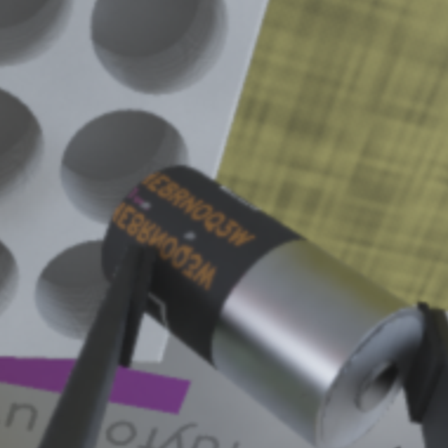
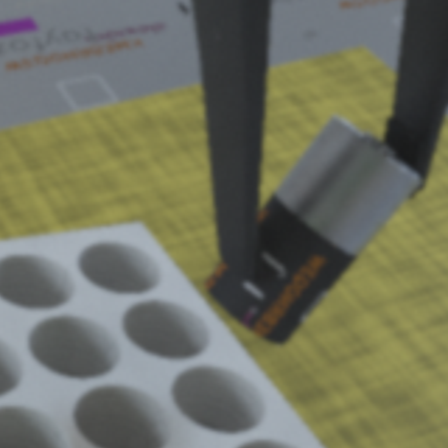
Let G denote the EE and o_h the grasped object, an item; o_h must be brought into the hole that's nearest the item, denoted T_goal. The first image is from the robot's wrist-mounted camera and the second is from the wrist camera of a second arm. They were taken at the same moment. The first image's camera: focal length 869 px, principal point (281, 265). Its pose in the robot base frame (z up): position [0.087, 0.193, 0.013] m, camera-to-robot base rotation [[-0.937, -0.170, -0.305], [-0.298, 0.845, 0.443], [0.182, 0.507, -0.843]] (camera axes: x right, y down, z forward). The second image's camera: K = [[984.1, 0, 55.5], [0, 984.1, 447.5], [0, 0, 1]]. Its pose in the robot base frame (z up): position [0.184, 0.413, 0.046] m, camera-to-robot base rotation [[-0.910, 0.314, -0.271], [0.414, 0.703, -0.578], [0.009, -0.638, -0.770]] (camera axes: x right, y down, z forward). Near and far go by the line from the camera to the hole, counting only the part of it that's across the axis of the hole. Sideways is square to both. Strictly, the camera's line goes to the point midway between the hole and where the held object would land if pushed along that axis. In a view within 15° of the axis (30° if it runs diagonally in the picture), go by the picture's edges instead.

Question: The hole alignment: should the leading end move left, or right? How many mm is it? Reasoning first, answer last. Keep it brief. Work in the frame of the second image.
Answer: Leading end at (244, 313), hole at (218, 398)
Gap along the axis ≈ 28.6 mm
Pushed straight in, it lands at (214, 393)
Its miss has a component of 5.6 px left
Scale that way ≈ 3.65 px/mm
Offset = 5.6 / 3.65 = 1.5 mm
Answer: 1.5 mm right
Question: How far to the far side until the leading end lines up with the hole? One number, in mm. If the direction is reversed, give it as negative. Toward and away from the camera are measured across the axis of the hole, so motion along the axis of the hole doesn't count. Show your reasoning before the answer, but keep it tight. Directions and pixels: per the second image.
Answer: The second image: leading end at (244, 313), hole at (218, 398)
The first image: leading end at (158, 230), hole at (126, 170)
Let g be the gap along the axis, d the offset away from the second image's camera, and s the offset to the right in the second image
s ≈ -1.5 mm
In the second image it looks 22.6 mm out along the axis: 0.76 g + 0.65 d = 22.6
In the first image it looks 1.0 mm across the axis (right is positive): 0.98 d + 0.2 s = 1.0
Solving: g = 28.6 mm, d = 1.3 mm
Answer: -1.3
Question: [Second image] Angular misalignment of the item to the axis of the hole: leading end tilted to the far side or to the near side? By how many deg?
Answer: 22° to the near side
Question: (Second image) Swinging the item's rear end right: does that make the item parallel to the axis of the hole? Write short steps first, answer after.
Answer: Leading end at (244, 313)
50 mm back along its center line: (378, 146)
If it were straight, that would be at (311, 136)
The difference has a component of 68.5 px right
At about 4.47 px/mm, that's 68.5 / 4.47 = 15.3 mm
Its rear end leans asin(15.3 / 50) = 18° that way, so its leading end points left
Answer: no
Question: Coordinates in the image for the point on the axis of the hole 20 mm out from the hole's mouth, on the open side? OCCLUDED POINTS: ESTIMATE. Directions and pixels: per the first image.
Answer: (146, 216)
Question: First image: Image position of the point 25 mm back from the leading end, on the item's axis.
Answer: (256, 300)
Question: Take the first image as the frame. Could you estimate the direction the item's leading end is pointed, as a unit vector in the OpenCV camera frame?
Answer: [-0.72, -0.48, 0.50]
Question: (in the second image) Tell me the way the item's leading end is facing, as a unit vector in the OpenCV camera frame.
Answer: [-0.54, 0.72, 0.43]
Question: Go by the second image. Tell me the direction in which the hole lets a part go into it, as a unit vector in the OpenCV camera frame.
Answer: [-0.16, 0.68, 0.72]
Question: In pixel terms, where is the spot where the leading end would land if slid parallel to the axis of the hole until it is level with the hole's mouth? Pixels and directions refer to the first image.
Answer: (127, 161)
